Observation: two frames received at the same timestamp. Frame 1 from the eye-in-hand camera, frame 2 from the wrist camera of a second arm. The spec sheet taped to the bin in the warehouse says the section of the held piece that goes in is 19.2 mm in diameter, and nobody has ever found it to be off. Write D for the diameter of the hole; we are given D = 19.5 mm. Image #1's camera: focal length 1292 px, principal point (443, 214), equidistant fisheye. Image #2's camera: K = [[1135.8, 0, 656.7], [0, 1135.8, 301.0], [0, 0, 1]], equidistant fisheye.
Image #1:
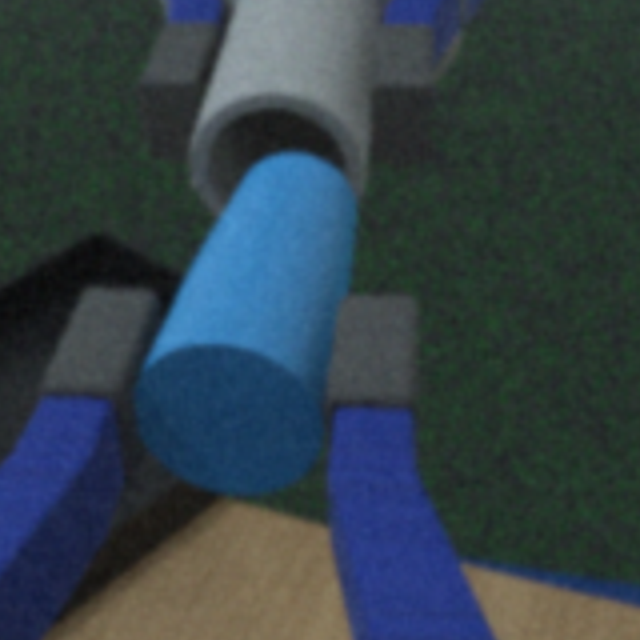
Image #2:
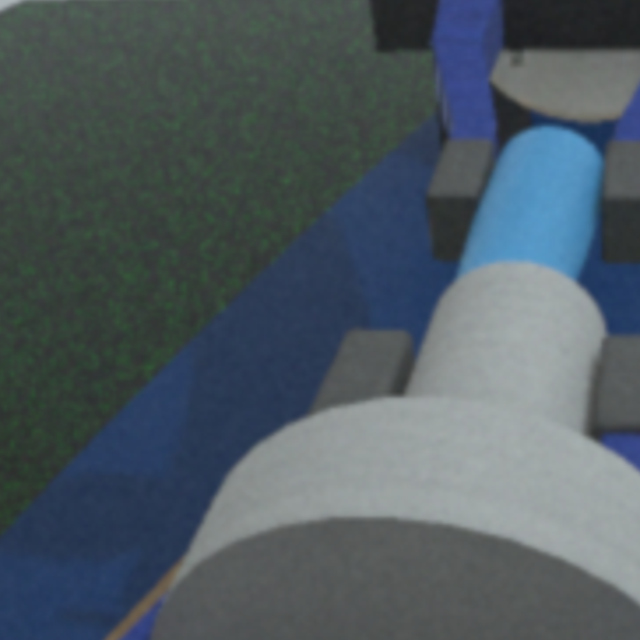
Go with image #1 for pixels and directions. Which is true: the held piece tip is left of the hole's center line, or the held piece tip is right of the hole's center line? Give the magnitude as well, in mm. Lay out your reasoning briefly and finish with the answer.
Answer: Tip at (297, 206), hole at (276, 169)
Gap along the axis ≈ 7.5 mm
Pushed straight in, it lands at (302, 176)
Its miss has a component of 26.8 px right
Scale that way ≈ 7.29 px/mm
Offset = 26.8 / 7.29 = 3.7 mm
Answer: Right, 3.7 mm
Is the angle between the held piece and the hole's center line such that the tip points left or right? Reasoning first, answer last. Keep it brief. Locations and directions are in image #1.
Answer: Tip at (297, 206)
30 mm back along its center line: (253, 339)
If it were straight, that would be at (272, 353)
The difference has a component of 20.9 px left
At about 8.82 px/mm, that's 20.9 / 8.82 = 2.4 mm
Its rear end leans asin(2.4 / 30) = 5° that way, so its tip points right
Answer: Right
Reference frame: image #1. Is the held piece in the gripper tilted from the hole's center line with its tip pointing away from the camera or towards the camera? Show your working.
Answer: If it were straight, the held piece would be seen about 34° from end-on
It's seen about 32° from end-on
Its rear end leans 34 - 32 = 2° towards the camera, so its tip points away from the camera
Answer: Away
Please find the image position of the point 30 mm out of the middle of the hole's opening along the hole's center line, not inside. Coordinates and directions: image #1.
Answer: (248, 305)
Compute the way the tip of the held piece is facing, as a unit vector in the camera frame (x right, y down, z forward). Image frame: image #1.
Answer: [0.07, -0.50, 0.86]
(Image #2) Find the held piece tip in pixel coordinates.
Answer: (501, 316)
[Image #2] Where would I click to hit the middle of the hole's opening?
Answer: (519, 338)
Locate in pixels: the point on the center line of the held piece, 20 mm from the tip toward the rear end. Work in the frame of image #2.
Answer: (526, 248)
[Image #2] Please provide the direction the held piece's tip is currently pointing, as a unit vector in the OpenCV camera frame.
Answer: [-0.08, 0.54, -0.84]
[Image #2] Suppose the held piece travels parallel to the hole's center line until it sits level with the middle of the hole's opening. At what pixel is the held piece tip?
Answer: (494, 343)
